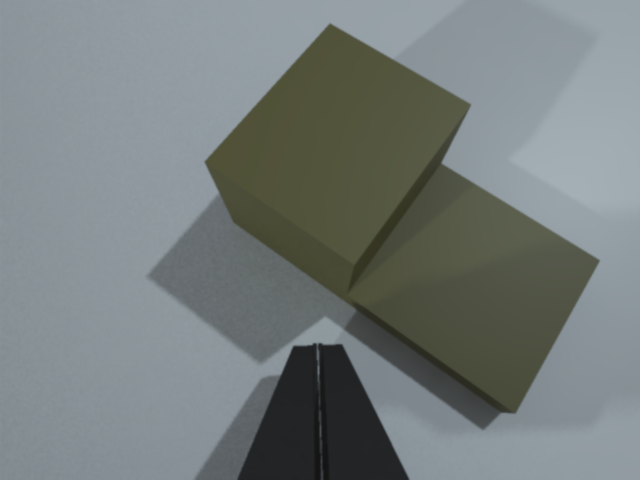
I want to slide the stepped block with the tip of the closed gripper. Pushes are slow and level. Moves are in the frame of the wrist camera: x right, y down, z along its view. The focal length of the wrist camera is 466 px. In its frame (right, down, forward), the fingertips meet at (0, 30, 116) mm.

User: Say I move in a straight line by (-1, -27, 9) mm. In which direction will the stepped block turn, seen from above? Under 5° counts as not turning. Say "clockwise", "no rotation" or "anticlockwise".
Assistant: clockwise

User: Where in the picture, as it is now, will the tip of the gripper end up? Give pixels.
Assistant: (313, 251)

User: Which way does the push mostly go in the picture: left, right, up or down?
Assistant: up

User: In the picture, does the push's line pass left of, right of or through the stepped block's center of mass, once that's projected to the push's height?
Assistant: Left of it

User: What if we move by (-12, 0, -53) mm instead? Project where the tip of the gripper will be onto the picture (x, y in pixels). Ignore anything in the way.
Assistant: (225, 460)

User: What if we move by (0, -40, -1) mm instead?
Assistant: (318, 198)

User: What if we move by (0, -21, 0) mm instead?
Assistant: (318, 275)
